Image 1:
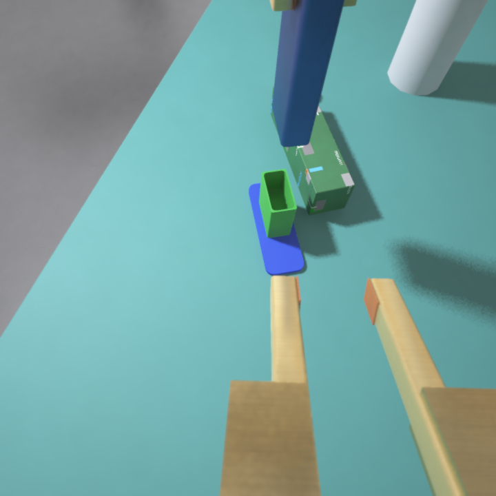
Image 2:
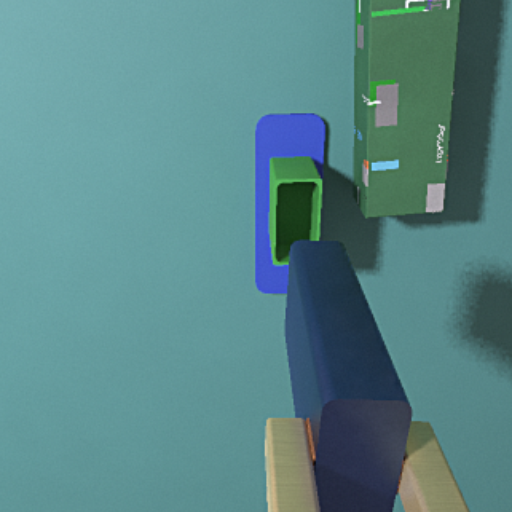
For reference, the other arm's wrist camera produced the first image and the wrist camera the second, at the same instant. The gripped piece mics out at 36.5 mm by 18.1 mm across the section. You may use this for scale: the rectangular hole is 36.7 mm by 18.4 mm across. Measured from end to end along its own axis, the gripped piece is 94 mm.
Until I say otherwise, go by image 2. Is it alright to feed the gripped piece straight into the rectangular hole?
No. Roll the gripped piece 2° counterclockwise, as seen from its tail end. Then slide it straight in.
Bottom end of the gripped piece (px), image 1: [290, 123]
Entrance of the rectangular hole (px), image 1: [278, 190]
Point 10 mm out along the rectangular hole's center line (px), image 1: [280, 182]
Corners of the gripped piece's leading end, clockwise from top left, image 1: [271, 103], [298, 100], [310, 144], [281, 147]
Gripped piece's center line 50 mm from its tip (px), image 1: [302, 54]
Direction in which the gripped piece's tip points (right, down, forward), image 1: [-0.03, 0.44, 0.90]
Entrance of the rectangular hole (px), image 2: [296, 223]
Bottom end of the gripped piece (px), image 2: [313, 291]
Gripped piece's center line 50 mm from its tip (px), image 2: [331, 366]
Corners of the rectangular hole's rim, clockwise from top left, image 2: [276, 182], [319, 181], [315, 262], [275, 262]
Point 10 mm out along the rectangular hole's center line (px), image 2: [298, 230]
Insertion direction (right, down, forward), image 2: [0.03, -0.50, 0.87]
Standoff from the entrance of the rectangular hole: 75.0 mm
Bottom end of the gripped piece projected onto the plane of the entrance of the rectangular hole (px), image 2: [296, 223]
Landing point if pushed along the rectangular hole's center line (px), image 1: [278, 190]
